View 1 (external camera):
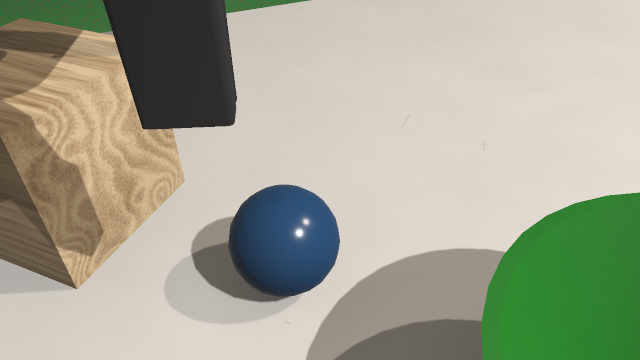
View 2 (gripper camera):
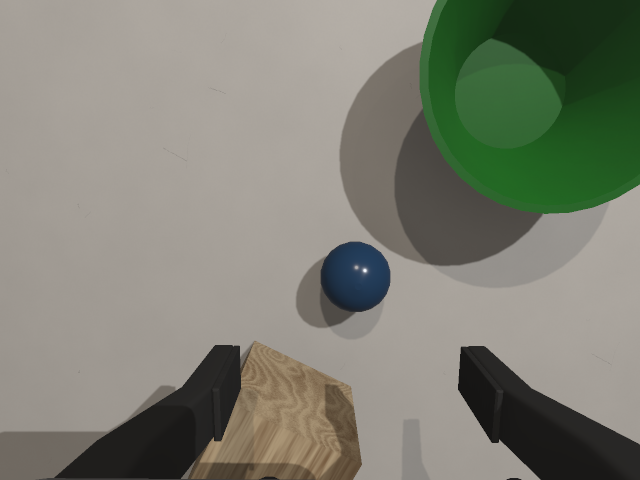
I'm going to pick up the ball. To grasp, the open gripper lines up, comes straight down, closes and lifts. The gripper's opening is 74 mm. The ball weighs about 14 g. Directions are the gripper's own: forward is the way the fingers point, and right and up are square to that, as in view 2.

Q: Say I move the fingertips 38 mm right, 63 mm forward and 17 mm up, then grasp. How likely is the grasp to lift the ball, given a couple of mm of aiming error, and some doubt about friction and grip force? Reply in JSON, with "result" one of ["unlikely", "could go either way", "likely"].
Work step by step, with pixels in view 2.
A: Open fingertips: (343, 271) and (493, 272)
Their height above the table: 22 mm
Way in: a finger hits the ball at (343, 282).
Answer: {"result": "unlikely"}
